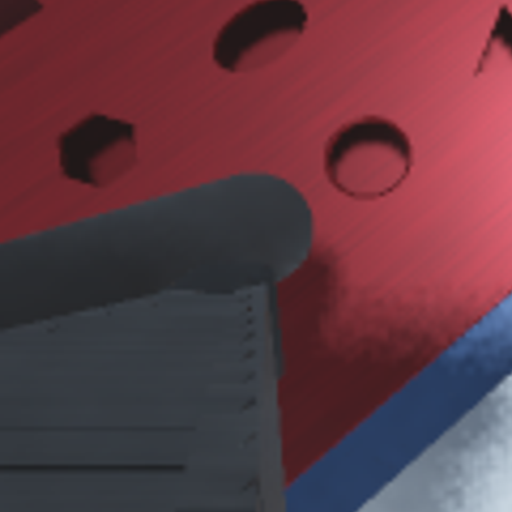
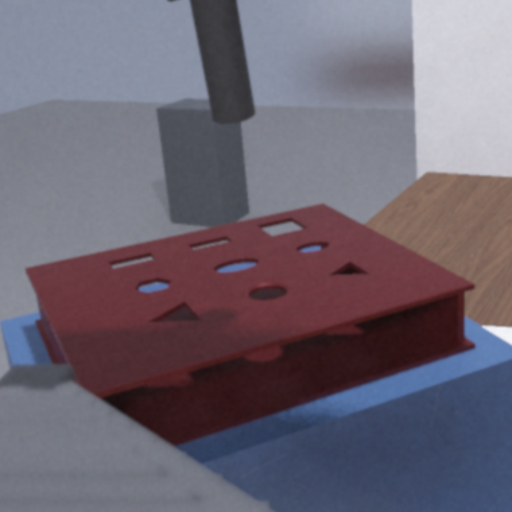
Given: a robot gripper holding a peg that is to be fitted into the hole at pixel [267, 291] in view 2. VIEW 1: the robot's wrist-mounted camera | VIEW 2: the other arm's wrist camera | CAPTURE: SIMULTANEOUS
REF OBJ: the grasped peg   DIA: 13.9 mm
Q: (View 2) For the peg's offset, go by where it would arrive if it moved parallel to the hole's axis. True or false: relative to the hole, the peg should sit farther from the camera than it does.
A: True

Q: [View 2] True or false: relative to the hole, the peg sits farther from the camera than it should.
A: False

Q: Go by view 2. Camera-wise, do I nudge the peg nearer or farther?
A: farther

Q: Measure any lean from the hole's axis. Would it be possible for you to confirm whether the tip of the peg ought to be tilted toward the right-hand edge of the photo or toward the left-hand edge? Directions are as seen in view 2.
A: It ought to be tilted toward the left-hand edge.

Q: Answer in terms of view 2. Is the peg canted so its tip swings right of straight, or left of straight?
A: Right

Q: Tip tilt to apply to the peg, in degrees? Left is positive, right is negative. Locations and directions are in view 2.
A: +4°

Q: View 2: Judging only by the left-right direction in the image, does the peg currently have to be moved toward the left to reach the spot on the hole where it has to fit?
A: No

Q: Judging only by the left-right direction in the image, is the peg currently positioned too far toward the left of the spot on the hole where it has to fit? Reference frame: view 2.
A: Yes

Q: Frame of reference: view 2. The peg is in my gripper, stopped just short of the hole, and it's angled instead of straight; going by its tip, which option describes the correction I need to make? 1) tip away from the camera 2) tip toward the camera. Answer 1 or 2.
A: 2

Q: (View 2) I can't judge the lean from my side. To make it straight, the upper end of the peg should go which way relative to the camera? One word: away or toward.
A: away
